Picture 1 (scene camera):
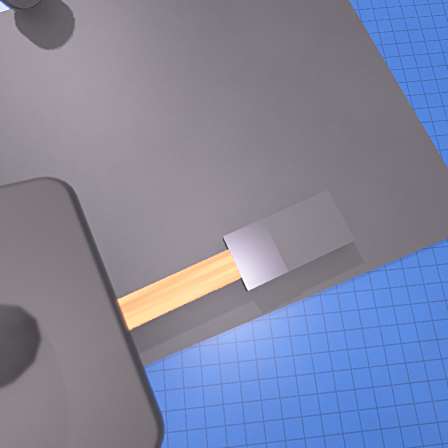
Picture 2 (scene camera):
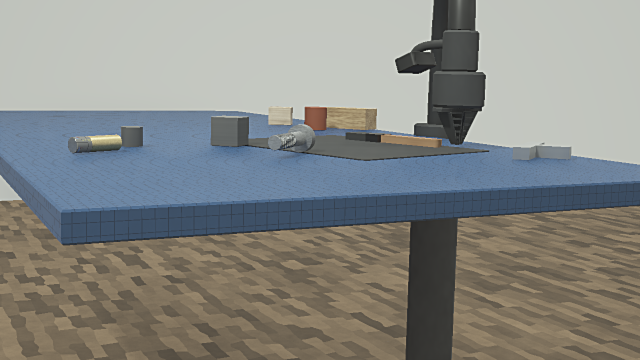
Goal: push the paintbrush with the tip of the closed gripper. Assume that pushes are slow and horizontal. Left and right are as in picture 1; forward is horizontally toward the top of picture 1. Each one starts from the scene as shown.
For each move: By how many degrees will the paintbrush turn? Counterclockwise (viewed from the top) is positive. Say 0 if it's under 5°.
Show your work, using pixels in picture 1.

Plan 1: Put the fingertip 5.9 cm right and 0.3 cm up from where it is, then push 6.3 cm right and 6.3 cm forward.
Center of mass: [224, 269]
Path: [114, 378] to [230, 262]
The line of the push goes through the center of mass.
The fingertip meets that side 70° from head-on, so it slides along it, and the force ends up left of the center of mass.
That turns it clockwise.
Answer: -8

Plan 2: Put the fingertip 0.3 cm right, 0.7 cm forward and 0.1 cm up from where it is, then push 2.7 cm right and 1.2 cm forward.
Center of mass: [224, 269]
Path: [17, 364] to [69, 340]
The line of the push goes through the center of mass.
That leaves almost no lever to turn it.
Answer: 0

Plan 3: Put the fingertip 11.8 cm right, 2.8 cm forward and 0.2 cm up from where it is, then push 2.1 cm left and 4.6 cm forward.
Center of mass: [224, 269]
Path: [223, 324] to [188, 244]
Looking along the push, its line passes 1.4 cm left of the center of mass.
Pushing on the left turns it clockwise.
Answer: -26

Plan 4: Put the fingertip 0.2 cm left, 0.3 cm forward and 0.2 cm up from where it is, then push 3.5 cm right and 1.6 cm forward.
Center of mass: [224, 269]
Path: [5, 372] to [71, 341]
Looking along the push, its line passes 0.1 cm right of the center of mass.
That leaves almost no lever to turn it.
Answer: 0
